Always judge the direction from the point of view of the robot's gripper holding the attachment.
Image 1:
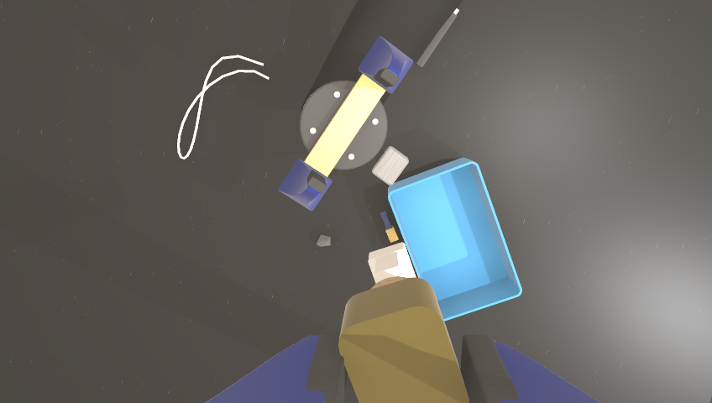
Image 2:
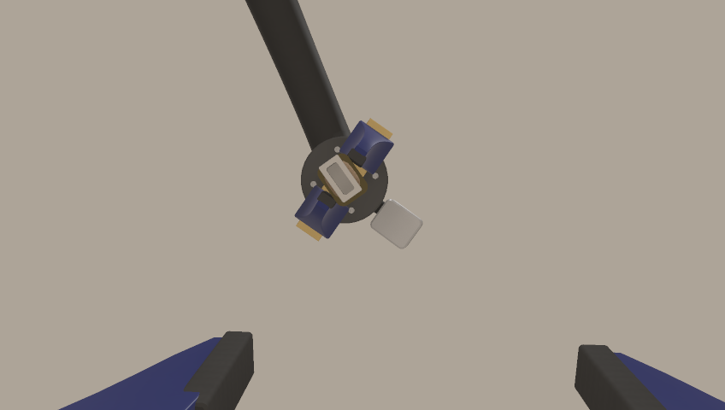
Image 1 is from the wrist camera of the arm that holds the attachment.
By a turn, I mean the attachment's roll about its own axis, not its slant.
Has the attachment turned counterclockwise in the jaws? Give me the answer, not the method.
yes
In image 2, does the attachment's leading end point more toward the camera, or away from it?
toward
